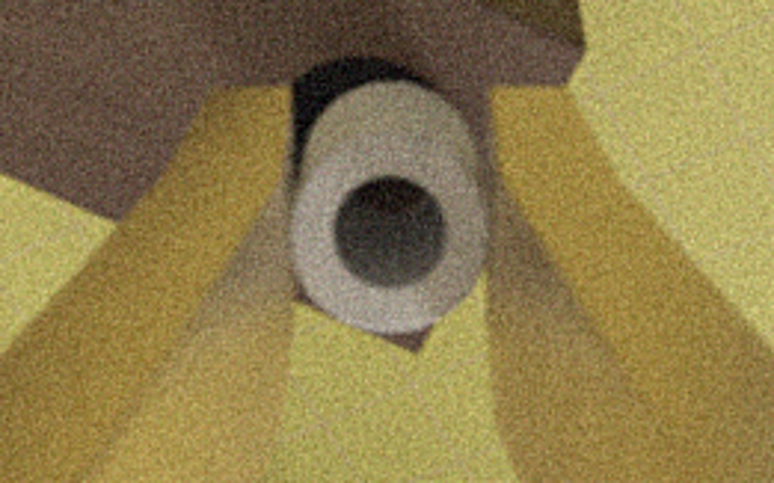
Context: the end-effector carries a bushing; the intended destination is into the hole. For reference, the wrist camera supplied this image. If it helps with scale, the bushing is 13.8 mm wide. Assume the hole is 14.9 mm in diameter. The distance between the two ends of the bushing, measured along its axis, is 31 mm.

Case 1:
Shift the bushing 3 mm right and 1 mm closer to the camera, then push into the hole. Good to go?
No. That move goes the wrong way. Swing the bushing's tail end 15.7° farther from the camera, pivoting on its leading end. Shift the bushing 3 mm left and 1 mm closer to the camera. Then push it straight in.
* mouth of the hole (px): x=360, y=140
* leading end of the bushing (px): x=390, y=168
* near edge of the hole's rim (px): x=363, y=55
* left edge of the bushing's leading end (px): x=304, y=164
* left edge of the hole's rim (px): x=268, y=136
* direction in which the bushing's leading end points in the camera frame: [0.02, -0.13, 0.99]
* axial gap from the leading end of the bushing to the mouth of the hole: 3 mm
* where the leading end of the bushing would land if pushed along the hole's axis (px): x=391, y=151
